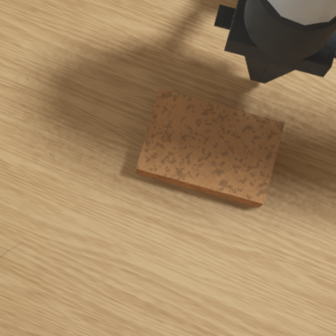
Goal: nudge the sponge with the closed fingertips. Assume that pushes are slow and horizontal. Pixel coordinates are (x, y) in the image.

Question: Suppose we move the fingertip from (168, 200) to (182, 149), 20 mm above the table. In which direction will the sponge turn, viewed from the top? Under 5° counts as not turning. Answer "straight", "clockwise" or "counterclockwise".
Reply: clockwise
